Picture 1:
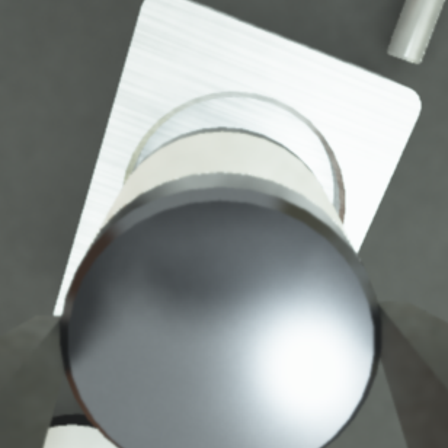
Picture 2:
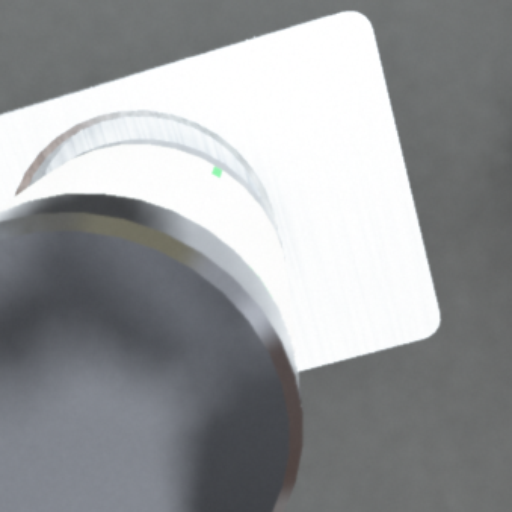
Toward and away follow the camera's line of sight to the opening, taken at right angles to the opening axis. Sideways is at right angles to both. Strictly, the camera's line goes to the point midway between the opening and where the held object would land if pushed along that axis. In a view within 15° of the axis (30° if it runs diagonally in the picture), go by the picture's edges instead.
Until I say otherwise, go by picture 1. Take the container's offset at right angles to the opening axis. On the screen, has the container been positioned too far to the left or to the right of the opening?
It has been positioned too far to the left.
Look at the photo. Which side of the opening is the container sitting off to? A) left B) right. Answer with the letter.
A
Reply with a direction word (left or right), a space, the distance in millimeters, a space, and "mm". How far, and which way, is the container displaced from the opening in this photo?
left 3.3 mm
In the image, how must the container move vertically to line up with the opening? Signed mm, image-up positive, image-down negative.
+3.3 mm
